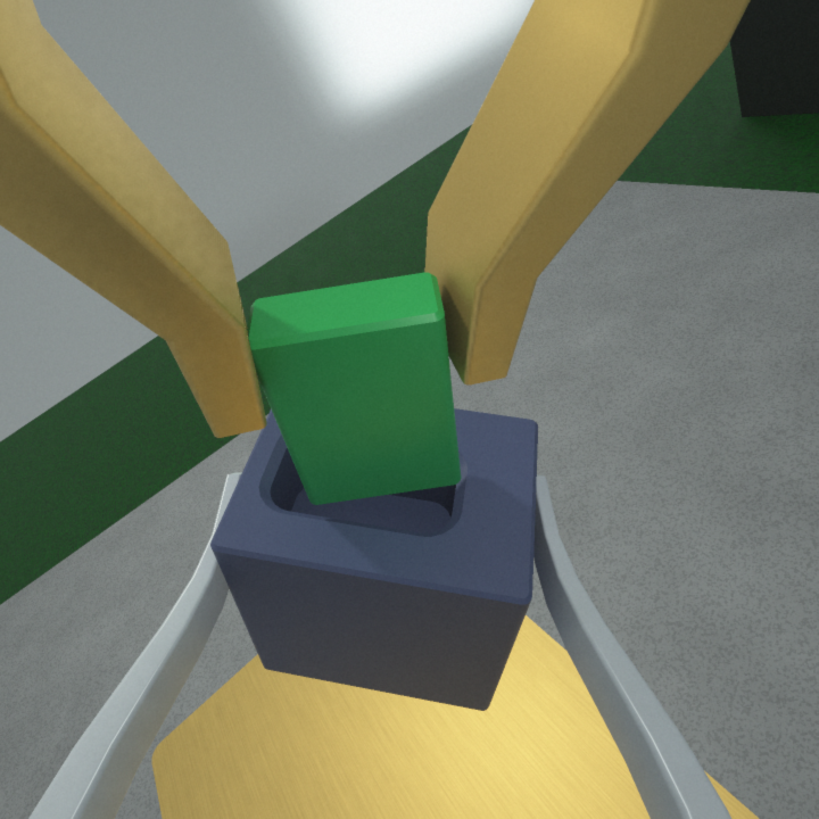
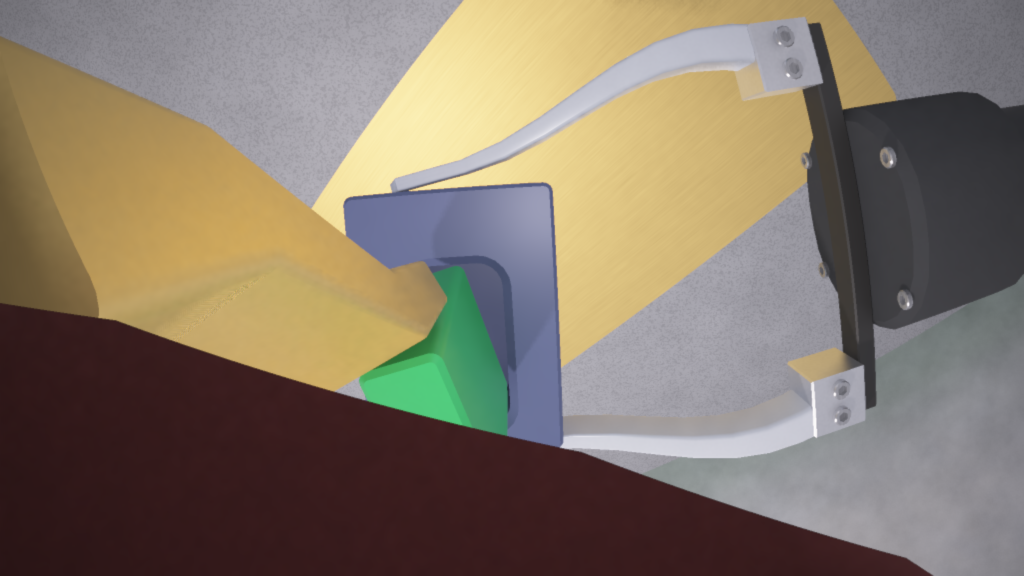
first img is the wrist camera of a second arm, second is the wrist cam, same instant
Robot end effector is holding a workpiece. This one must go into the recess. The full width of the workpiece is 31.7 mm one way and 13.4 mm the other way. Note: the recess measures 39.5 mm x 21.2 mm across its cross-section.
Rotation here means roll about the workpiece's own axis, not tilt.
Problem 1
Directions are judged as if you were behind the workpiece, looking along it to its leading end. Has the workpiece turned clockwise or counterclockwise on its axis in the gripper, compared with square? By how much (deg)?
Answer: clockwise, 12.6°
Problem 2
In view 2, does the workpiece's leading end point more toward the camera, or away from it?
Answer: away
